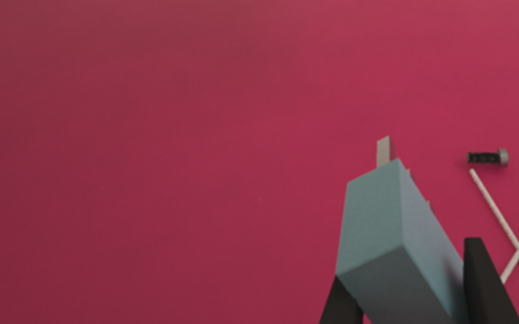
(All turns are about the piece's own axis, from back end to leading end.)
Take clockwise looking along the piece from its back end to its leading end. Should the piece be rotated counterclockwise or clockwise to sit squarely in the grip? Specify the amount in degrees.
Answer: 28° clockwise
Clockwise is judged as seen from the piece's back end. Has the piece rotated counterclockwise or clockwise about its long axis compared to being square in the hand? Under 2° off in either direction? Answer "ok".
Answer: counterclockwise
